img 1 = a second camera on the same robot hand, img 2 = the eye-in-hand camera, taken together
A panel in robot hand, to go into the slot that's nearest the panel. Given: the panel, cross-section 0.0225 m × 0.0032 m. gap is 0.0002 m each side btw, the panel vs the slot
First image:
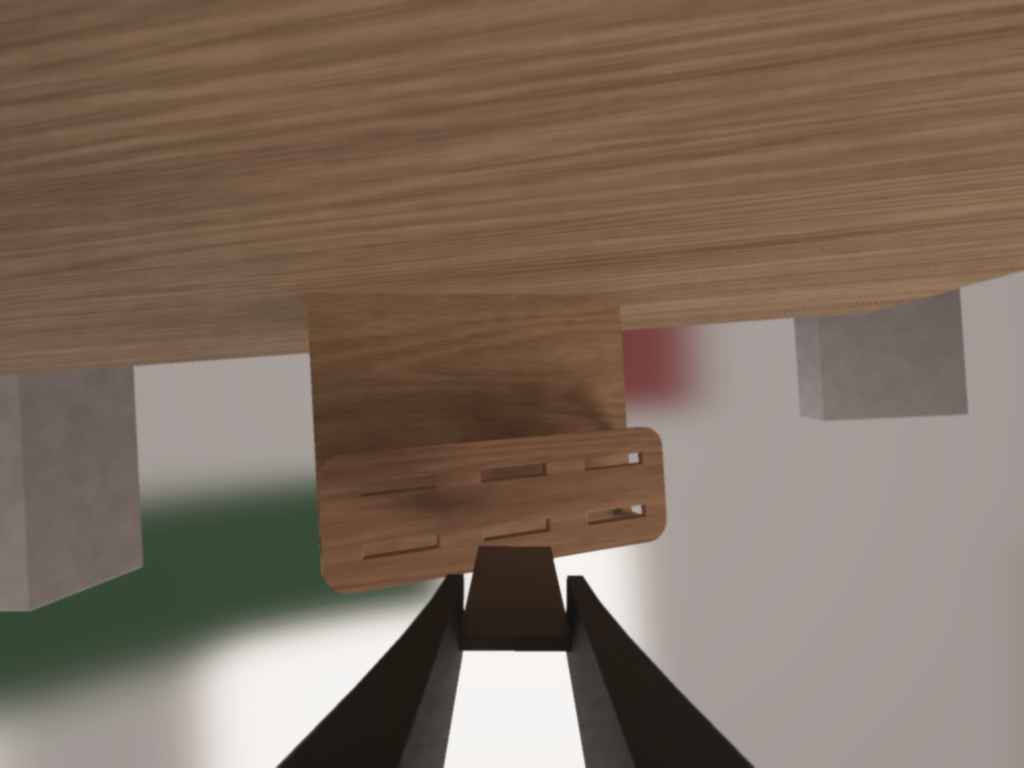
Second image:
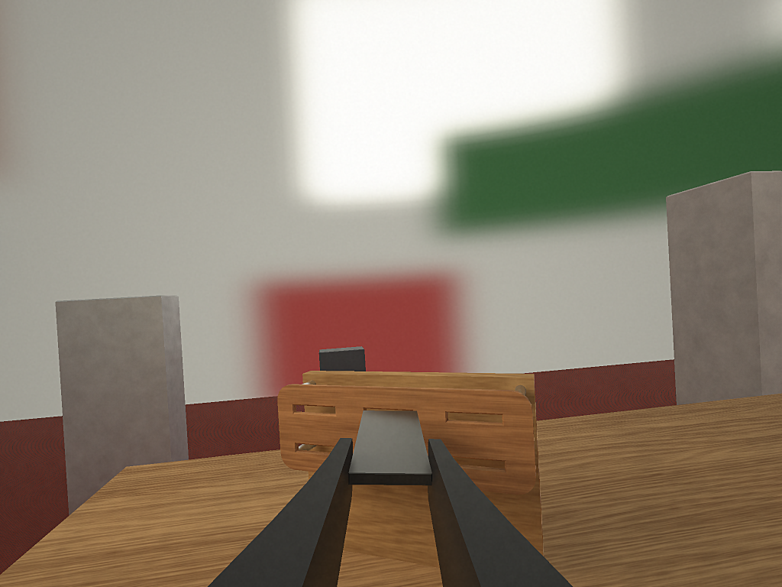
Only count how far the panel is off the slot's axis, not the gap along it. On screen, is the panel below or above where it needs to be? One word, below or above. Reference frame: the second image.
above
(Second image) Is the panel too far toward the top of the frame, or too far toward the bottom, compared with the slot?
Too far toward the top
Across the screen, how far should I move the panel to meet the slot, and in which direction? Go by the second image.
5.3 mm to the left
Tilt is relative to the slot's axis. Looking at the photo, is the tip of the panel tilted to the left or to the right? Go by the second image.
To the left.
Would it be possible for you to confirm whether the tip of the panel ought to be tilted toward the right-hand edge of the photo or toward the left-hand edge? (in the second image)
It ought to be tilted toward the right-hand edge.
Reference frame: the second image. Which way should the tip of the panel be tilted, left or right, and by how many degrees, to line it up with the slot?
Right, 20 degrees
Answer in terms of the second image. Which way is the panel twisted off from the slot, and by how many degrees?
Clockwise, 4°
